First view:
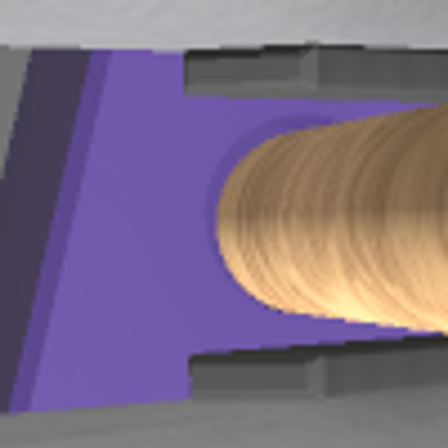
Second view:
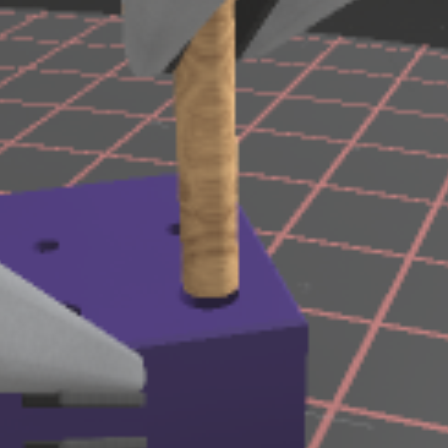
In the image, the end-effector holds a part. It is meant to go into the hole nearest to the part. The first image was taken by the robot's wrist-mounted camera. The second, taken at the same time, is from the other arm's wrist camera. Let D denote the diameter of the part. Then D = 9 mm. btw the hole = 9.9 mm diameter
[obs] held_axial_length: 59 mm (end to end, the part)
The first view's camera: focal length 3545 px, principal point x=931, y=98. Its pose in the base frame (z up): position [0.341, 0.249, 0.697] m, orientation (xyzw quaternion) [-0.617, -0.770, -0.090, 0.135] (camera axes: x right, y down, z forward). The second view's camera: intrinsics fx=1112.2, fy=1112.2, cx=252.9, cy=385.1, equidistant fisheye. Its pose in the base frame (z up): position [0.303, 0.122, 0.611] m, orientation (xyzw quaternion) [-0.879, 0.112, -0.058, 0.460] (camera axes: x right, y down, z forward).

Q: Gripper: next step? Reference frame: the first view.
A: It's lined up and straight, so guide it straight in.
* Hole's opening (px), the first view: x=305, y=213
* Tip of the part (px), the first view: x=309, y=221
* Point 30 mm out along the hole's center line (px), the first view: x=415, y=215
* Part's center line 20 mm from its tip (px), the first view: x=379, y=219
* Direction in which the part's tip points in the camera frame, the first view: [-0.32, 0.04, 0.95]
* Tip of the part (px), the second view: x=210, y=283
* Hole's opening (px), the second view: x=208, y=294
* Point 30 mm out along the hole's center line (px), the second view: x=204, y=121
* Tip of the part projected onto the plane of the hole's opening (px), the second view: x=210, y=293
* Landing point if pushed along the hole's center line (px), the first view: x=303, y=221
